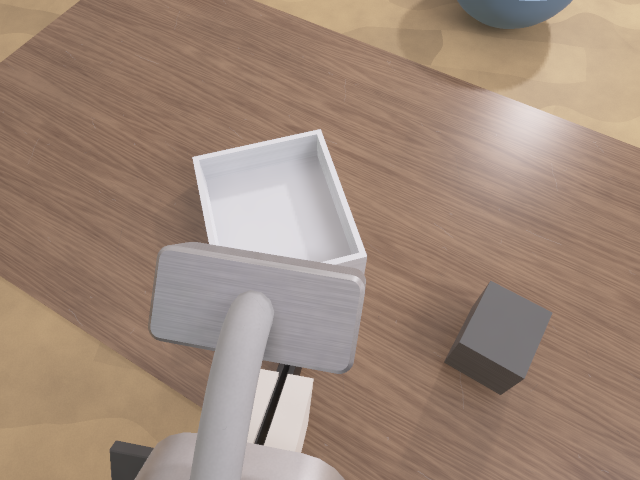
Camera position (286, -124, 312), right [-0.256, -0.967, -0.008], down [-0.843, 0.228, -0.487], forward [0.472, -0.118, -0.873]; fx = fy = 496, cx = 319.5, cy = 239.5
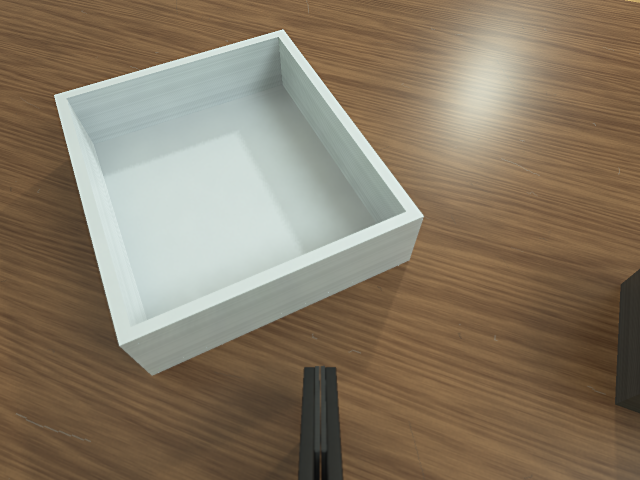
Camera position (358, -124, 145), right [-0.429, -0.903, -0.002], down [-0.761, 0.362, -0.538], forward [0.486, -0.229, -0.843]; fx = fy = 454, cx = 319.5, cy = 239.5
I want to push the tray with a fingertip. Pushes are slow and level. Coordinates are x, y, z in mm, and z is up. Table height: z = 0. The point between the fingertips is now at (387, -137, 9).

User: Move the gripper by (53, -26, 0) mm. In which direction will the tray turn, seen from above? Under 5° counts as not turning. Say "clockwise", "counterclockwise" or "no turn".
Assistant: counterclockwise

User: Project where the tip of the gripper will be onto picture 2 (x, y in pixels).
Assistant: (322, 232)

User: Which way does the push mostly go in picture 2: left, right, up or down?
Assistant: up

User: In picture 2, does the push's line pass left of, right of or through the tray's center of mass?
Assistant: Right of it
